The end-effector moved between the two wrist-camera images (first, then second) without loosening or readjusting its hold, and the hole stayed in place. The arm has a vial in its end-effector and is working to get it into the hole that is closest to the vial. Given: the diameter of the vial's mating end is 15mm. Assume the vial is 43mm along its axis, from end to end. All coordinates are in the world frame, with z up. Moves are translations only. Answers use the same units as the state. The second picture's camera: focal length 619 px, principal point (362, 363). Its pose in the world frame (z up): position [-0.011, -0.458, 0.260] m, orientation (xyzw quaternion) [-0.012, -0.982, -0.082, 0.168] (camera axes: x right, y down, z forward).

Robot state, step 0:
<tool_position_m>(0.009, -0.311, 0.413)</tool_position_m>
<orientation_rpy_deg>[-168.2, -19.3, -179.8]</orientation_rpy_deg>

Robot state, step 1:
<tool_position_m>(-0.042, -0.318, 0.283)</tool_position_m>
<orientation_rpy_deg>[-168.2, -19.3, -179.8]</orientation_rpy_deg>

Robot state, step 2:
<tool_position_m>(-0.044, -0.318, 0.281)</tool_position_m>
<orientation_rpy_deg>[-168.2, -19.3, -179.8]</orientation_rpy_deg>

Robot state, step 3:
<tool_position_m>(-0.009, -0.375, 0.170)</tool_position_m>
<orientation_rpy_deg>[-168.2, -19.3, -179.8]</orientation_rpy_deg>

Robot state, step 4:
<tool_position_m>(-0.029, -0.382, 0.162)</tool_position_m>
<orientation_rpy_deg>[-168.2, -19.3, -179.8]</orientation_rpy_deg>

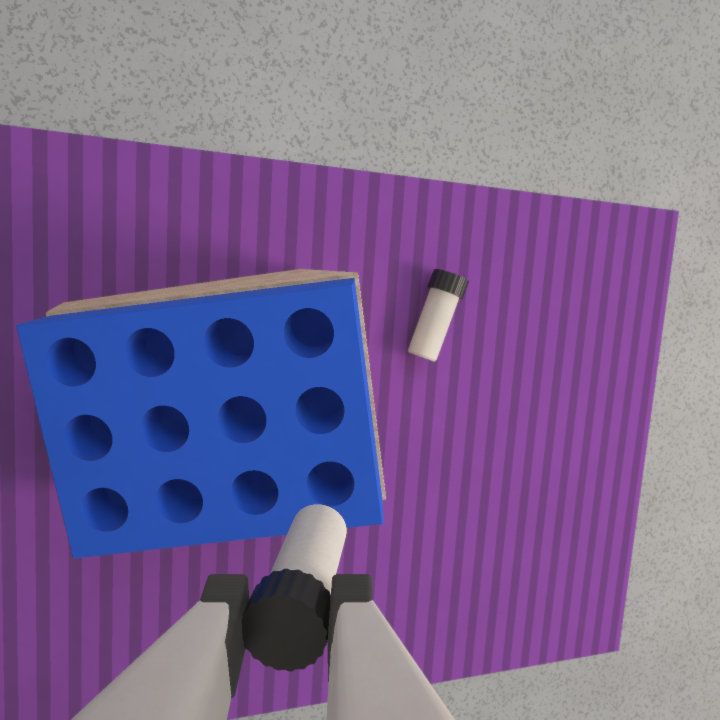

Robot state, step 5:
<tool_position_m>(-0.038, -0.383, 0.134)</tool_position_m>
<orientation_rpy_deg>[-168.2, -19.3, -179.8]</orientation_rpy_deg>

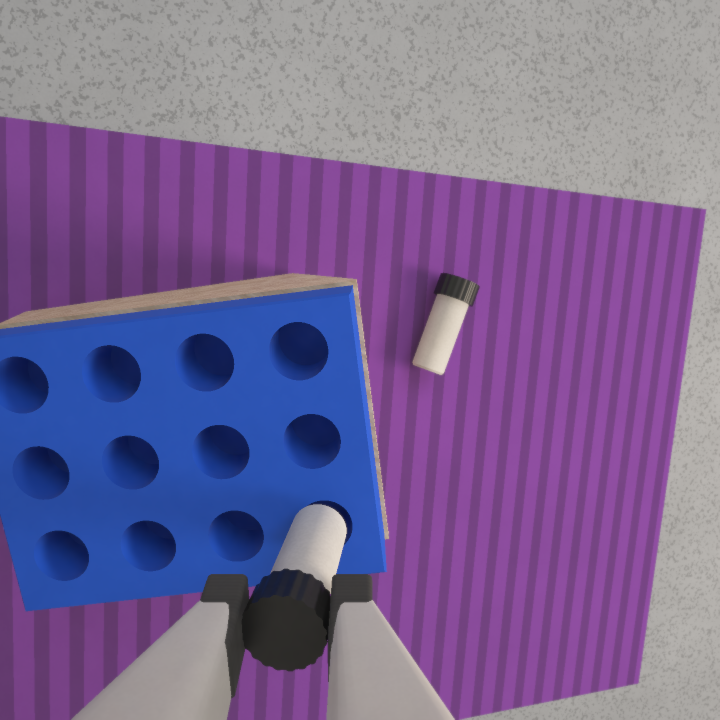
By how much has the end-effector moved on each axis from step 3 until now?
(-0.029, -0.008, -0.036)
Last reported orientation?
[-168.2, -19.3, -179.8]
